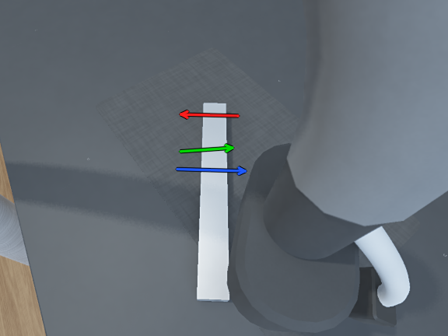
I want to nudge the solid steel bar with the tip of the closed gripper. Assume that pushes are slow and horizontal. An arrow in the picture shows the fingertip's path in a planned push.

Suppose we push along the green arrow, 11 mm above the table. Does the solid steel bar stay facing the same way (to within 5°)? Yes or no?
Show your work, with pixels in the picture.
The push goes from (180, 151) to (232, 147).
In the picture, it goes mostly right.
The center of mass is at (213, 186).
The push's line passes above the center of mass.
Pushing right, above the center of mass, turns it clockwise.
Answer: No
